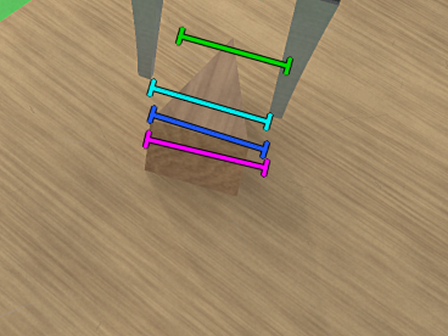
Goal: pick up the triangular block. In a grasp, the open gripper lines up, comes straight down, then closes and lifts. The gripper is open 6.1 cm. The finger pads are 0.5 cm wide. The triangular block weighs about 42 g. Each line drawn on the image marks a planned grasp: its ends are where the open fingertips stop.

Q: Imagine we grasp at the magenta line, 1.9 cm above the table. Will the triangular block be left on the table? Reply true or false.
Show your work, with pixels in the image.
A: Open fingertips: [147, 139] and [265, 167]
Way in: clear.
The fingers overlap it by 2.2 cm from their tips.
Width at the pads: 4.6 cm
Once gripped, the pads press on it about 20° from head-on.
Weight: about 42 g
Center of mass: [206, 125], 1.7 cm horizontally from the middle of where it's gripped
The pads can hold that.
Answer: false
